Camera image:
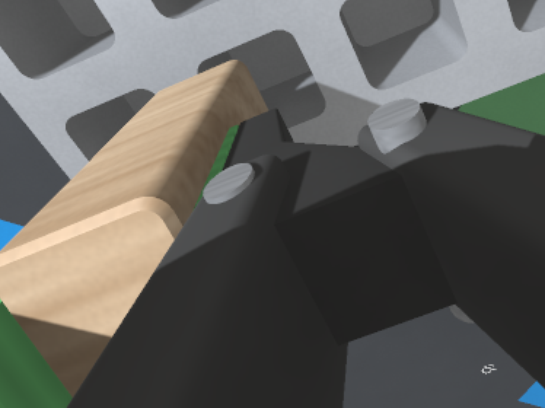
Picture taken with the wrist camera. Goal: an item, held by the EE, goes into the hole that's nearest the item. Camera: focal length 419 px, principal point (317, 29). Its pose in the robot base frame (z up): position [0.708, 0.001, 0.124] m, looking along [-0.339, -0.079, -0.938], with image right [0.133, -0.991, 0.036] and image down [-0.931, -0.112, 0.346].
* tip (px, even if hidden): (219, 117)
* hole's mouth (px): (262, 89)
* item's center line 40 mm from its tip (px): (130, 286)
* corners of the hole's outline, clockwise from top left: (190, 65), (288, 24), (331, 111), (240, 147)
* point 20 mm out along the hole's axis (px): (251, 150)
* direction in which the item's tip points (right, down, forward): [-0.01, -0.22, 0.98]
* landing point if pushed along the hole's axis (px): (223, 105)
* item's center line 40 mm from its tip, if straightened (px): (148, 325)
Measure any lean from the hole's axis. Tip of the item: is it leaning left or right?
Right.
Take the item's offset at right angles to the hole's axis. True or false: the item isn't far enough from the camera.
False
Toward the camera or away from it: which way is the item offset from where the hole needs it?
Away
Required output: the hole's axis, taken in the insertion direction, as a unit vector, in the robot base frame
[0.00, 0.00, -1.00]
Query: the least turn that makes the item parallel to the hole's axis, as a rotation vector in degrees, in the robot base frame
[3, -7, 0]
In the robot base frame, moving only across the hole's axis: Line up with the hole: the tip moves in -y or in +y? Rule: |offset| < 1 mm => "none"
-y
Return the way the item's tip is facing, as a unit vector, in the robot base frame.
[-0.12, -0.05, -0.99]
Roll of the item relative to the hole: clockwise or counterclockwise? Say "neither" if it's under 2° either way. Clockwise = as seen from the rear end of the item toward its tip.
neither
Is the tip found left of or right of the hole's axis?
left
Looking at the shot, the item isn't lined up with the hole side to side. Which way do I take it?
Right
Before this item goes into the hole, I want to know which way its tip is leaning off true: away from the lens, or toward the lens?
Away from the lens
